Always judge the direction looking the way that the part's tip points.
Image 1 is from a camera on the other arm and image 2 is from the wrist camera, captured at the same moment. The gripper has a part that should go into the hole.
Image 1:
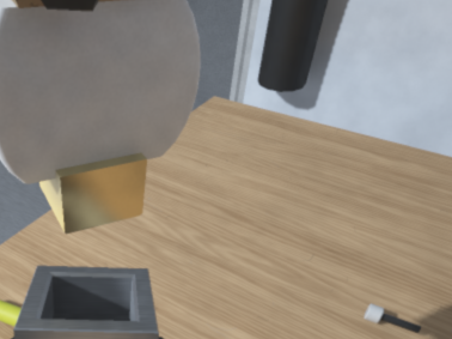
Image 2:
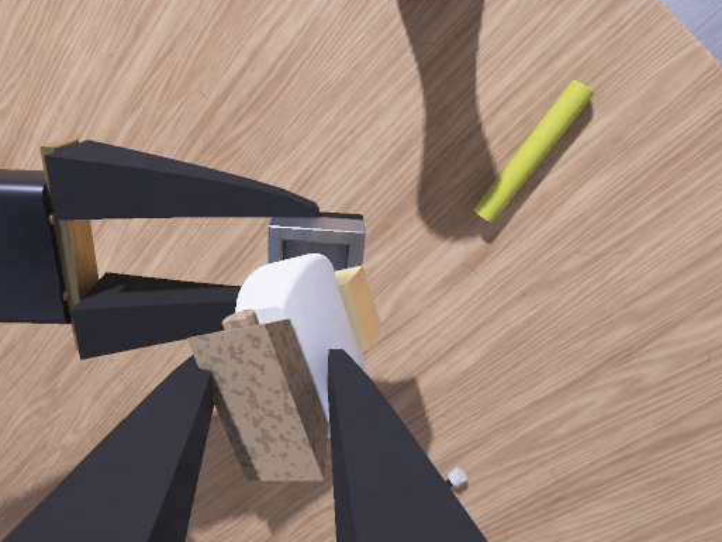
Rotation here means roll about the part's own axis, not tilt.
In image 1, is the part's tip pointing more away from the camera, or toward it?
away
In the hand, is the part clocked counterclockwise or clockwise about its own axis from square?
counterclockwise
